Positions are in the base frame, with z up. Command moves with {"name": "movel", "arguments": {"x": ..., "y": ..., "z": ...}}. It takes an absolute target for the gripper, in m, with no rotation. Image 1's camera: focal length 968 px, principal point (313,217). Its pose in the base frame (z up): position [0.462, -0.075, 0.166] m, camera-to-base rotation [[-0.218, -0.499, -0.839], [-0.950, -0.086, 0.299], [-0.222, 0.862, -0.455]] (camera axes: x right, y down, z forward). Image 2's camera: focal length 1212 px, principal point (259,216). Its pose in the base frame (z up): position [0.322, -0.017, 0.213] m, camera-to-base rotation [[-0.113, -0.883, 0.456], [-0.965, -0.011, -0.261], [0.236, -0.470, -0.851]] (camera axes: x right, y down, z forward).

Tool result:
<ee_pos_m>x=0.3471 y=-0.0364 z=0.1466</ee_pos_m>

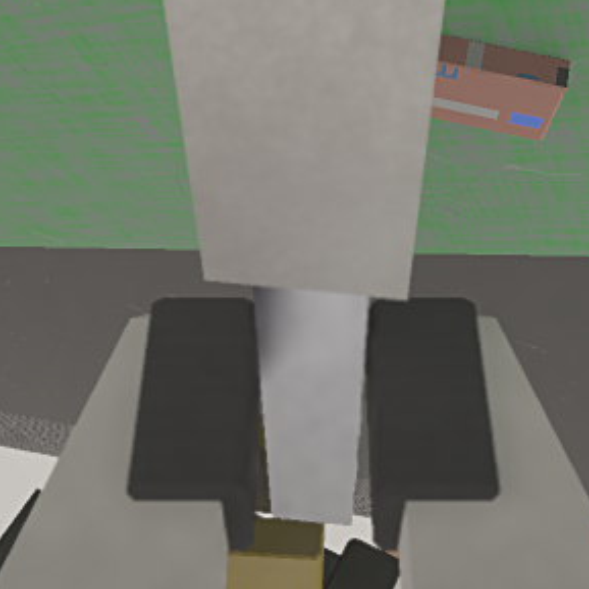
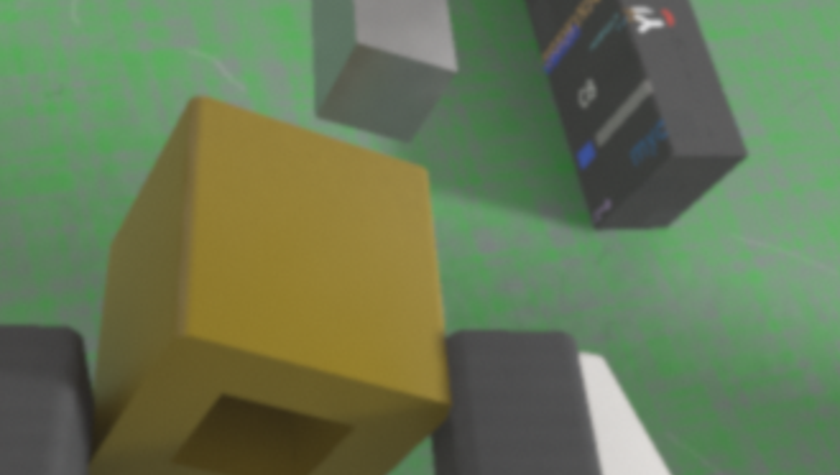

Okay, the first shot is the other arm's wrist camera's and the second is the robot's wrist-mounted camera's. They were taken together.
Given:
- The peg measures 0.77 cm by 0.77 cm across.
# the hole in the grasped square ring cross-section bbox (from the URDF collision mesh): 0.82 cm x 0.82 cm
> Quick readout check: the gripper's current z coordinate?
0.1466
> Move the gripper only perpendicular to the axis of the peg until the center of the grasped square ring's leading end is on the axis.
{"name": "movel", "arguments": {"x": 0.3463, "y": -0.0446, "z": 0.1498}}
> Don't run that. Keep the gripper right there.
{"name": "movel", "arguments": {"x": 0.3471, "y": -0.0364, "z": 0.1466}}
